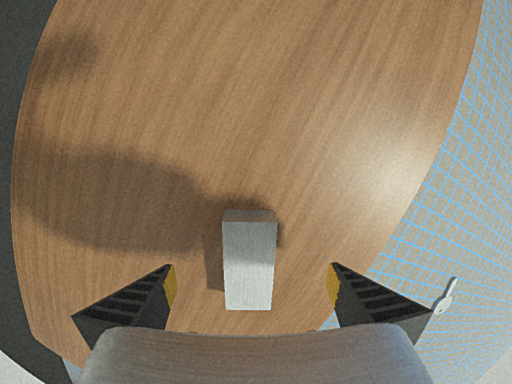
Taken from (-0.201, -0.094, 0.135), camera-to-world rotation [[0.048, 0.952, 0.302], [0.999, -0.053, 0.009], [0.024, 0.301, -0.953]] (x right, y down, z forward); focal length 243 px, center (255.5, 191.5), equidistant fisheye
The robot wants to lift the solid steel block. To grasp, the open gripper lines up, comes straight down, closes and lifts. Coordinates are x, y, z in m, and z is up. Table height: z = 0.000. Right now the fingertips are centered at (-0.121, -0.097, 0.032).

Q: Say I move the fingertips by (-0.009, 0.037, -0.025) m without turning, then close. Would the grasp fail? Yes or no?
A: Yes
